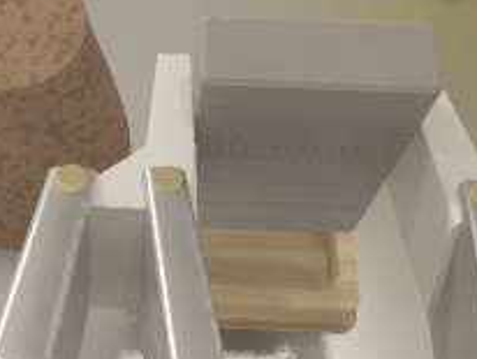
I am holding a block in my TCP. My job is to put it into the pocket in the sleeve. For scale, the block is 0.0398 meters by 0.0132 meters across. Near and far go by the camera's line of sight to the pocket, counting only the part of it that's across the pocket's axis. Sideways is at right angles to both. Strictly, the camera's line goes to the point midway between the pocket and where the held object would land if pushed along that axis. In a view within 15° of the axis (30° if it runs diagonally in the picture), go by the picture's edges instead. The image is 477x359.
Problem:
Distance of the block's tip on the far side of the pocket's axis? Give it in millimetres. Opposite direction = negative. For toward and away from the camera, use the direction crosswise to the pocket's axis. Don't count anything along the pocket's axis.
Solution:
-0.3
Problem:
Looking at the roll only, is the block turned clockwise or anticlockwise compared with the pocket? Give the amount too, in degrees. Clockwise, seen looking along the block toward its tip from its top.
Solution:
0 deg
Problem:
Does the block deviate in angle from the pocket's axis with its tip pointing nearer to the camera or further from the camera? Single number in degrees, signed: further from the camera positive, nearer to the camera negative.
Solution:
0
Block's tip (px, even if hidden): (264, 201)
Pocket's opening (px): (246, 246)
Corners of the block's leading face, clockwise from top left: (179, 172), (347, 179), (352, 230), (179, 223)
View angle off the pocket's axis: 19 deg
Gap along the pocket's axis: 32.5 mm
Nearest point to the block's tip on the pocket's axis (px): (263, 199)
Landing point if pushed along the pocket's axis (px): (247, 247)
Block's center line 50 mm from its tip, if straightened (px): (302, 101)
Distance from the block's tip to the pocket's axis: 0.4 mm
